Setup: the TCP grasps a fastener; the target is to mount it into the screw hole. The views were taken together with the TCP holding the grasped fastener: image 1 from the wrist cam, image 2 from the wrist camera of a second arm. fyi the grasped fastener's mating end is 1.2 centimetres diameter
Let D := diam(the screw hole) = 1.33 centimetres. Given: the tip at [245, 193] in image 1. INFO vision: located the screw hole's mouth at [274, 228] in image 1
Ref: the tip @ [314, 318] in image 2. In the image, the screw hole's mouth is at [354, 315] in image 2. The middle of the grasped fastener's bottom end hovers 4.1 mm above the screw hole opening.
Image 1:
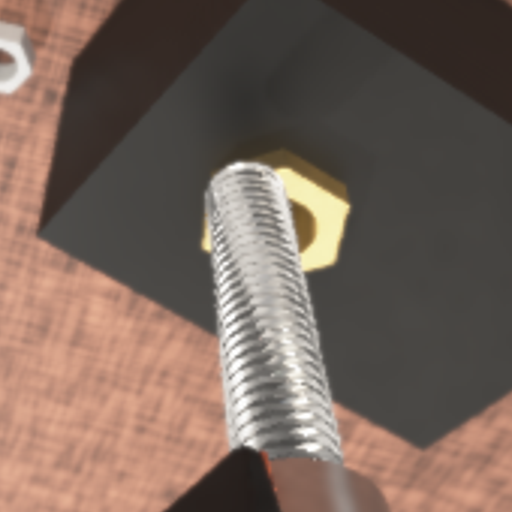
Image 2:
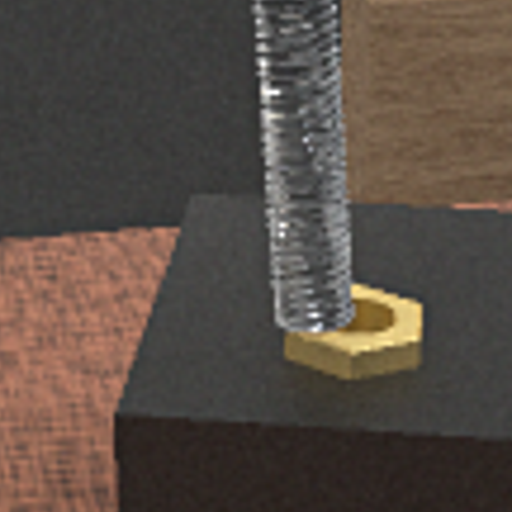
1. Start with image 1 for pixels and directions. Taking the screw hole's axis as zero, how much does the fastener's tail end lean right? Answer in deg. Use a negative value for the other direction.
+4
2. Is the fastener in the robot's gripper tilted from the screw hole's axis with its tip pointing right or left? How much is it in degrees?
left, 4°
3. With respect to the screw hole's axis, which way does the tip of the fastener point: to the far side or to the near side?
far side
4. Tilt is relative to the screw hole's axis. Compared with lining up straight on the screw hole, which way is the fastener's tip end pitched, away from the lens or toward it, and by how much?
Away from the lens, 3°
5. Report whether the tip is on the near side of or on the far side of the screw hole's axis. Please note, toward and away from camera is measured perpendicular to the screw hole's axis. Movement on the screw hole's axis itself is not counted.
near side
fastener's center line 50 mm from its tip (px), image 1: [290, 490]
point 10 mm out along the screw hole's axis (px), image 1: [278, 276]
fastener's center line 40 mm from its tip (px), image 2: [299, 64]
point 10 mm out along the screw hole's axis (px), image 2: [357, 257]
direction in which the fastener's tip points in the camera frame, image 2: [0.07, 0.93, 0.37]
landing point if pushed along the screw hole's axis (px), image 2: [313, 343]
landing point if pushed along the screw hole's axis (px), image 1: [244, 175]
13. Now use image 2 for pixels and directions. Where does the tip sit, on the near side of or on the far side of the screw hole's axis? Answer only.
near side
